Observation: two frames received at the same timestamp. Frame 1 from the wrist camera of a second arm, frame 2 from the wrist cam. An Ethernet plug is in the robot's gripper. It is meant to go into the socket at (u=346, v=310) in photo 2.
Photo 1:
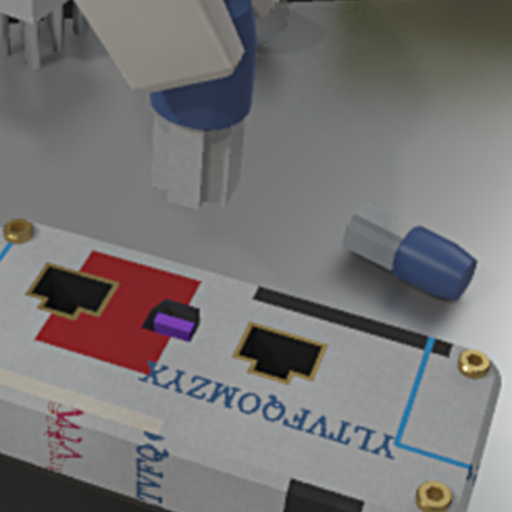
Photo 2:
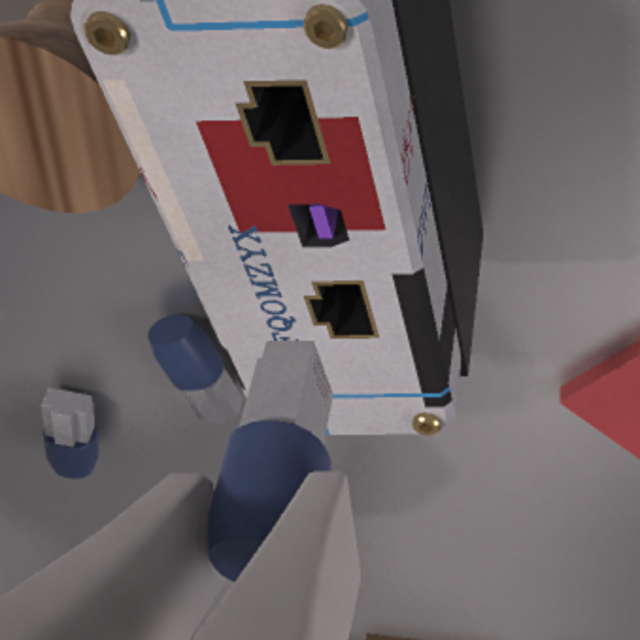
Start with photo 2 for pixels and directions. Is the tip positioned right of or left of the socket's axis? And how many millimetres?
Left, 4.7 mm

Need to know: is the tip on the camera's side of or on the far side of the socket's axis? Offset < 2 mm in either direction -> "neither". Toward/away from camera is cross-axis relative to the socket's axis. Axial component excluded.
Camera's side

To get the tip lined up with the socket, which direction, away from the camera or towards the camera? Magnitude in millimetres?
Away, 15.8 mm
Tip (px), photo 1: (195, 185)
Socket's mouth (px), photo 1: (280, 350)
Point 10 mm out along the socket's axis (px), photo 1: (286, 307)
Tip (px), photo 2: (301, 367)
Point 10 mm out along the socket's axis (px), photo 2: (337, 353)
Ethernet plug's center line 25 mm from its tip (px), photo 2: (266, 514)
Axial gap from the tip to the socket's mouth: 28.1 mm
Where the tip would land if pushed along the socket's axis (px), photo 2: (333, 236)
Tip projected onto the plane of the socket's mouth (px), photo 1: (189, 316)

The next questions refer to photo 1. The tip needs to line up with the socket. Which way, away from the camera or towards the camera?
Towards
